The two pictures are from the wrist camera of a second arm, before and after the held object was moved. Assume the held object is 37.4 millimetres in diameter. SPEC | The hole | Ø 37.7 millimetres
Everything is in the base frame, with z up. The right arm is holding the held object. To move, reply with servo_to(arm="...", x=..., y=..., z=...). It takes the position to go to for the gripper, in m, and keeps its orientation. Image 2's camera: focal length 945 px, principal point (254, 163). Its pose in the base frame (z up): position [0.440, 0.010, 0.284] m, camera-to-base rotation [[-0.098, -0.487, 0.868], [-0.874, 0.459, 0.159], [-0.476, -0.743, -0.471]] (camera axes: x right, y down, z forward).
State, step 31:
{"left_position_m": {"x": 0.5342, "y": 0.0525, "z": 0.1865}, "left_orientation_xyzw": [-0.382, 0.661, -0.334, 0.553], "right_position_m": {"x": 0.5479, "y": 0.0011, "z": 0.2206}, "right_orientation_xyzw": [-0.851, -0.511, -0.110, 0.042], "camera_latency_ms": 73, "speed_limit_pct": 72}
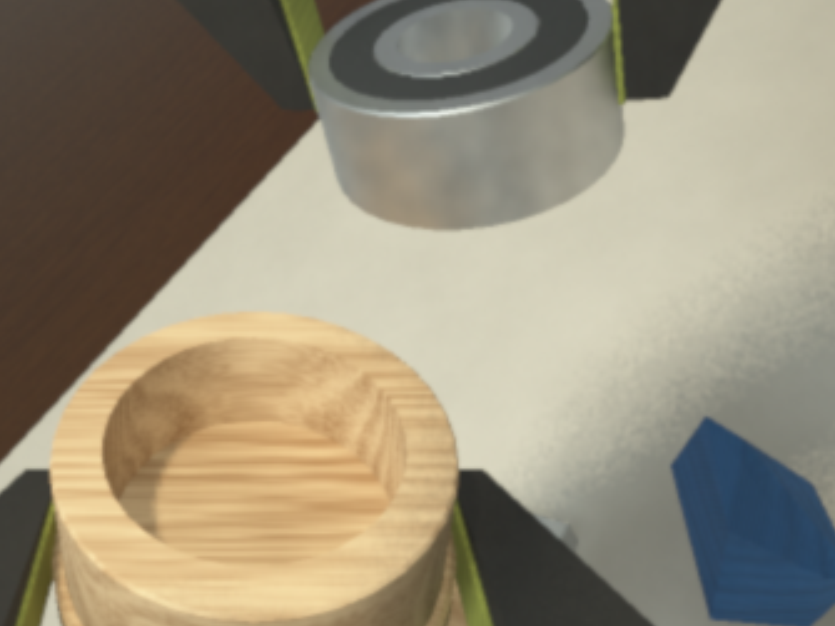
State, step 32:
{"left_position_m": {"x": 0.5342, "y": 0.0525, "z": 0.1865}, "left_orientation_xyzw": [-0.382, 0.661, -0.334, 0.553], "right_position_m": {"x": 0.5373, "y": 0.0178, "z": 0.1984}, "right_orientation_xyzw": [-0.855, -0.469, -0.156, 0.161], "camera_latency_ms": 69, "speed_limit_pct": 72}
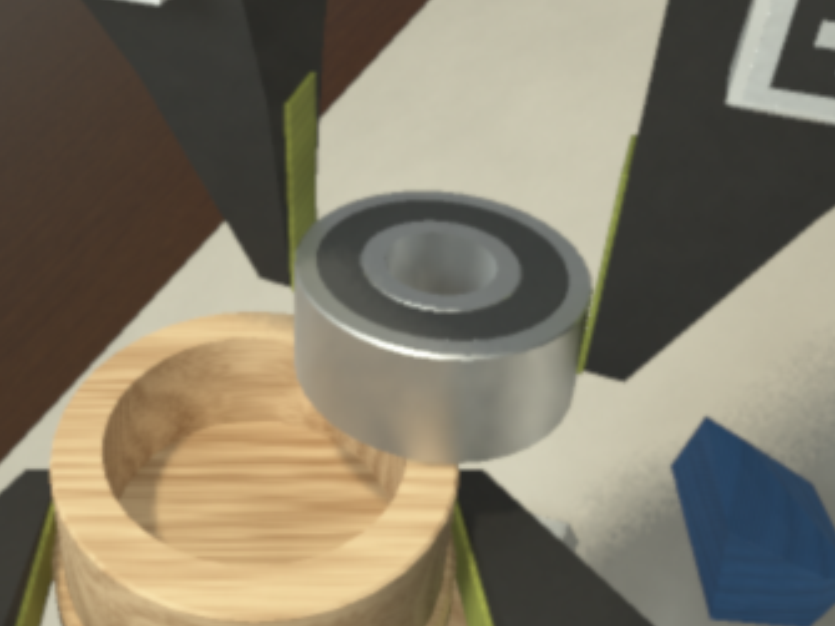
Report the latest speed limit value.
72%
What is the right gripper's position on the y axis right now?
0.0178
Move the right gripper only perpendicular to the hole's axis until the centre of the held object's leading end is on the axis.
servo_to(arm="right", x=0.5265, y=0.0400, z=0.2105)
